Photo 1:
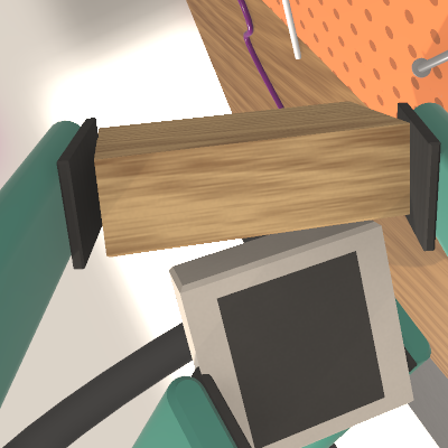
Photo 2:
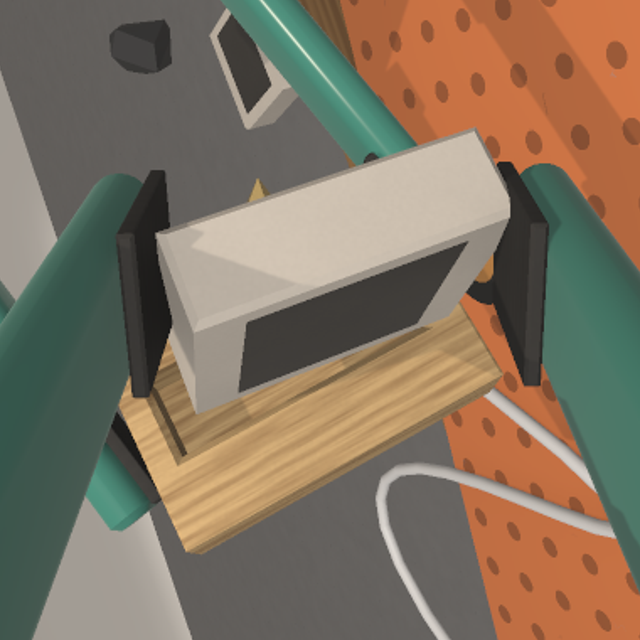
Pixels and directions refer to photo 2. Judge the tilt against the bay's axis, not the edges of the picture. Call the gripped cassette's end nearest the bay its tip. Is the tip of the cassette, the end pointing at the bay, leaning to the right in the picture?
No

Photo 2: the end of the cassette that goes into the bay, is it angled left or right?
left

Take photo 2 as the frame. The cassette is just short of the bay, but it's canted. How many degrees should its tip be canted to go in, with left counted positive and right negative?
-7°

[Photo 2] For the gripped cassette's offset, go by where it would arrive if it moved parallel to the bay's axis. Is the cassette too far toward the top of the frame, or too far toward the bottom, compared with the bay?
Too far toward the top

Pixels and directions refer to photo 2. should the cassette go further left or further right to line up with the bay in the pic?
further left

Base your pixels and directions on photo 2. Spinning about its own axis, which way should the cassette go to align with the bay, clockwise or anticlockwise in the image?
It should go anticlockwise.

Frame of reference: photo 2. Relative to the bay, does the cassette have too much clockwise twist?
Yes.

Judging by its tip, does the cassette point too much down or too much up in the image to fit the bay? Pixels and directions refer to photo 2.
down

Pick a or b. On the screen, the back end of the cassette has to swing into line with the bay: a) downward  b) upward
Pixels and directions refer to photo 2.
a

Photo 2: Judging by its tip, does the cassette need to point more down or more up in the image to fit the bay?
up

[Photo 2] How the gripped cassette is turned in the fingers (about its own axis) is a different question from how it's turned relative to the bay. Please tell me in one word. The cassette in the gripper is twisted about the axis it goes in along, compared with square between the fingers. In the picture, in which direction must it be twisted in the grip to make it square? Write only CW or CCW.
CW
